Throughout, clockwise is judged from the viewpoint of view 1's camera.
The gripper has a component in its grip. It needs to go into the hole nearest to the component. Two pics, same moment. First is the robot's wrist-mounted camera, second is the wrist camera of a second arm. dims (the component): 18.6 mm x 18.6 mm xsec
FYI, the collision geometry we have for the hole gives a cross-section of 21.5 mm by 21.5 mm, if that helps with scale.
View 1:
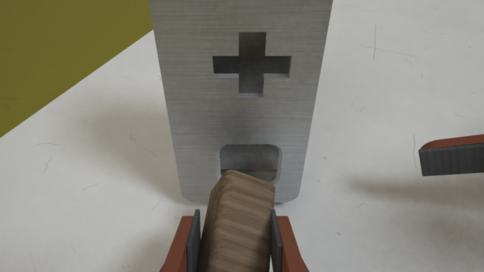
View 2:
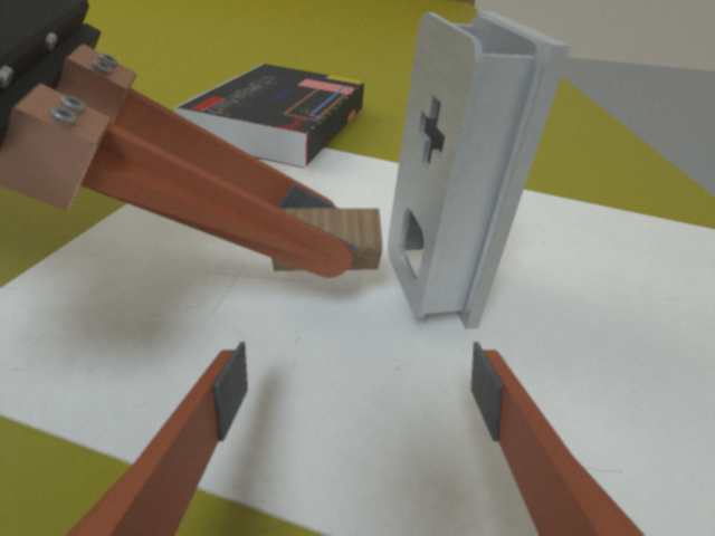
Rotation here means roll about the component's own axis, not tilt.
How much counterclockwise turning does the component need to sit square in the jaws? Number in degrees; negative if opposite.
24
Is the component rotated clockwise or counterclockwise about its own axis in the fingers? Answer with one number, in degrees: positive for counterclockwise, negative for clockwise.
-24
